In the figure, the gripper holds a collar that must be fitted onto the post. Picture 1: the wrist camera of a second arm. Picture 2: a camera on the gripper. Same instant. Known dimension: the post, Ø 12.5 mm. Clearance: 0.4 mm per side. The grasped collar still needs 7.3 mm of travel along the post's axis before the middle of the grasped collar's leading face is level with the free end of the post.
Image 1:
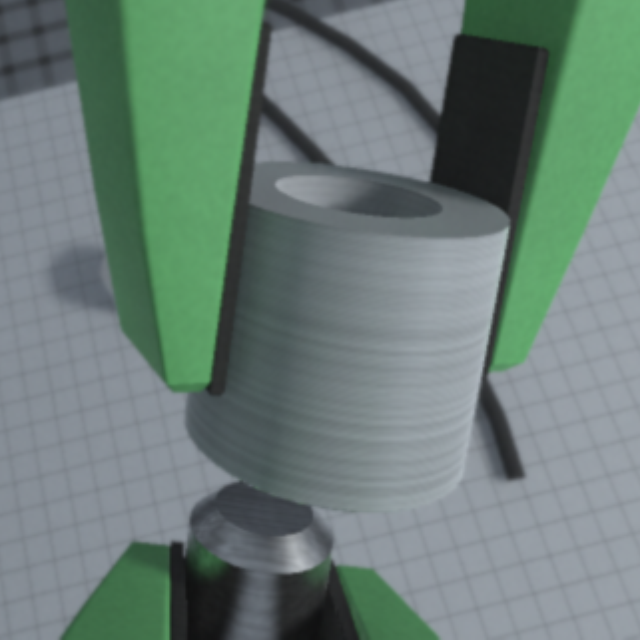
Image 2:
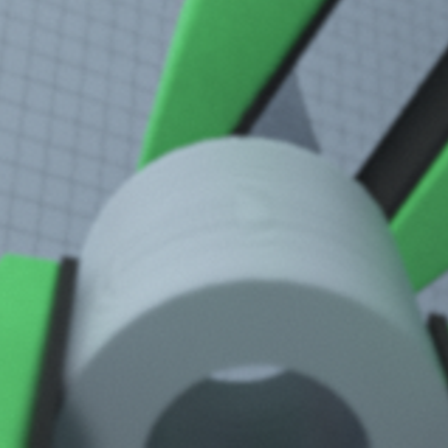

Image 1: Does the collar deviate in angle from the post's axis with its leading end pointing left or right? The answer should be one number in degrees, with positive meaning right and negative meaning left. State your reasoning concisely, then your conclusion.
Leading end at (320, 436)
20 mm back along its center line: (356, 207)
If it were straight, that would be at (355, 208)
The difference has a component of 0.8 px right
At about 12.78 px/mm, that's 0.8 / 12.78 = 0.1 mm
Its tail end leans asin(0.1 / 20) = 0° that way
Answer: 0
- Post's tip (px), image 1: (264, 506)
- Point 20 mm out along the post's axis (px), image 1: (294, 288)
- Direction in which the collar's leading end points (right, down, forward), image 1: [-0.11, 0.97, 0.20]
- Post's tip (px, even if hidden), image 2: (274, 277)
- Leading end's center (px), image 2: (240, 293)
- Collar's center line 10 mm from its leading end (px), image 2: (247, 369)
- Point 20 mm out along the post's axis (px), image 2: (301, 427)
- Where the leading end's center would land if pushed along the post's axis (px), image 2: (234, 247)
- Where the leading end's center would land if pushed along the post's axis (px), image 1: (309, 514)

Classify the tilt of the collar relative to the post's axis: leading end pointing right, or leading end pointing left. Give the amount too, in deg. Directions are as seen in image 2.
1 deg right

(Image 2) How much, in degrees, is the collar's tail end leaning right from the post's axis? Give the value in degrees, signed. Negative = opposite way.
-1
